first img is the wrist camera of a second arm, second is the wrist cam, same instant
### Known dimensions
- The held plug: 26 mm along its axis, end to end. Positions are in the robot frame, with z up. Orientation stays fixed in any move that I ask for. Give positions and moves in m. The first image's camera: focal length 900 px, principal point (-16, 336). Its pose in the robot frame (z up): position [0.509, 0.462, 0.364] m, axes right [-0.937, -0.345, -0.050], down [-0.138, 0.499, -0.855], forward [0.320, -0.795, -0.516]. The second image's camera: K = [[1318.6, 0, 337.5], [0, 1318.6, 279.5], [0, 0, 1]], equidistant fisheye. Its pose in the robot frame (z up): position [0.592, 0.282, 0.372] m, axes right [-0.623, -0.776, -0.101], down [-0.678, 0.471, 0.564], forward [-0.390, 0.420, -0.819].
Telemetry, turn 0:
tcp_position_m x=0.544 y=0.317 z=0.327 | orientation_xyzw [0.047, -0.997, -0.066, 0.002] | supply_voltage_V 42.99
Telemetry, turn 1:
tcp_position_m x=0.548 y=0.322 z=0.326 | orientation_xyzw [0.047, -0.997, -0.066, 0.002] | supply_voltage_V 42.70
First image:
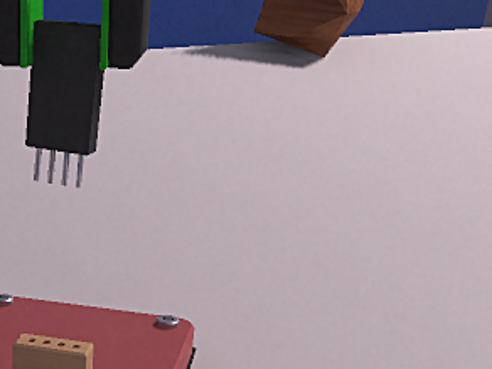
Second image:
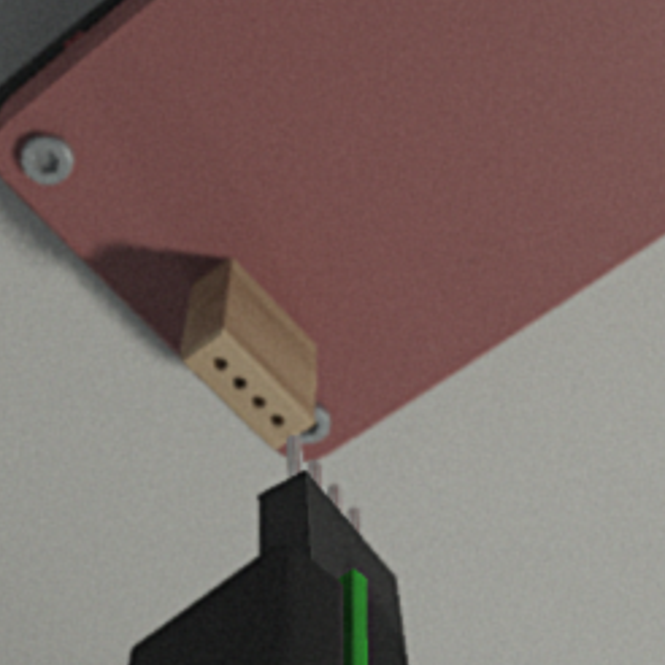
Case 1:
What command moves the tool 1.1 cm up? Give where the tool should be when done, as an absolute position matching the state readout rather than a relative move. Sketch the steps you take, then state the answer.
Now at x=0.548 y=0.322 z=0.326
Move by x=0.000 y=0.000 z=0.011
x: 0.548 + 0.000 = 0.548
y: 0.322 + 0.000 = 0.322
z: 0.326 + 0.011 = 0.337
Answer: x=0.548 y=0.322 z=0.337
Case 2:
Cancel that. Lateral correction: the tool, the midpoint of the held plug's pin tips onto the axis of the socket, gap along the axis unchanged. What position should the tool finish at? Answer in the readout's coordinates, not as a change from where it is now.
x=0.545 y=0.333 z=0.328
